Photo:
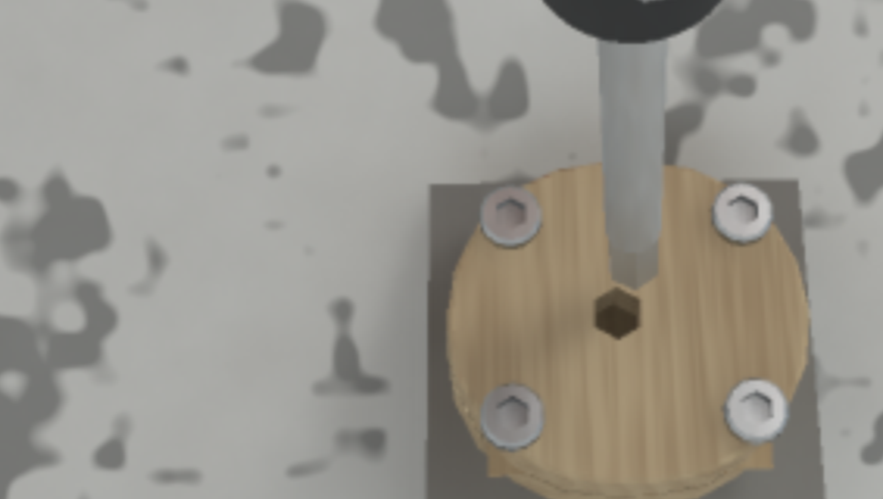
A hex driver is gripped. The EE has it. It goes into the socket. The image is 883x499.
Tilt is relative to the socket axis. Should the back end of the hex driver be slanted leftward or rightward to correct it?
It should be slanted rightward.
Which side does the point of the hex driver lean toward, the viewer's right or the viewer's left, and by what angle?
The viewer's right, 4°
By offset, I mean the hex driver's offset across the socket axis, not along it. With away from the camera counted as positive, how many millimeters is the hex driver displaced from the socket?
2.1 mm
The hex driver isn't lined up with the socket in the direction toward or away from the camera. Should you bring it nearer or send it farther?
Nearer
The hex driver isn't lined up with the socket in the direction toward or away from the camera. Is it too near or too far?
Too far
